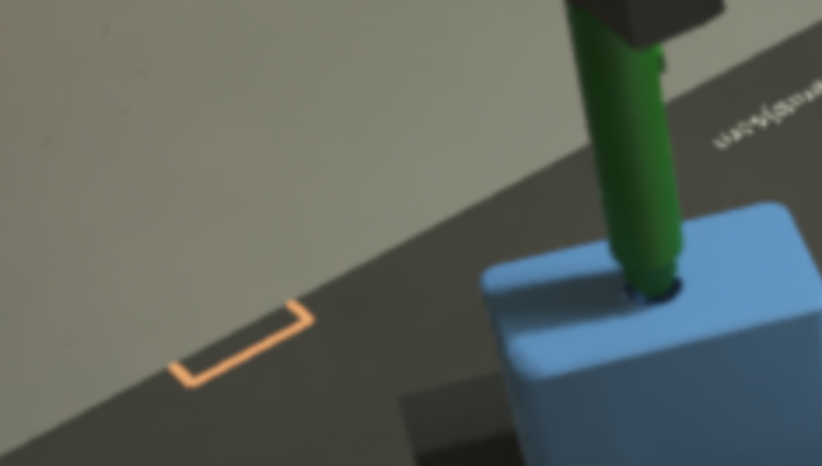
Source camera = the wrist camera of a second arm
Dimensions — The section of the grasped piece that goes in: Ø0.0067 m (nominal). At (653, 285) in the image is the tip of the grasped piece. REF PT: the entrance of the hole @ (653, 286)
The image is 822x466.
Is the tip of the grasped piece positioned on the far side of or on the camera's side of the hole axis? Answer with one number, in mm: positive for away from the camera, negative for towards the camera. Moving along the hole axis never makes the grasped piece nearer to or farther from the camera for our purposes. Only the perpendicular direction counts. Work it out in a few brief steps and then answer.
Tip at (653, 285), hole at (653, 286)
Gap along the axis ≈ 0.2 mm
Pushed straight in, it lands at (653, 286)
Its miss has a component of 0.0 px away from the camera
Scale that way ≈ 5.3 px/mm
Offset = 0.0 / 5.3 = 0.0 mm
Final answer: 0.0
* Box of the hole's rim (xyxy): [624, 268, 681, 305]
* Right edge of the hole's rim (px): (681, 282)
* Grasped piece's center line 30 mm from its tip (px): (616, 65)
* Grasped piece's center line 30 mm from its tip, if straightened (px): (616, 65)
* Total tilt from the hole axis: 0°
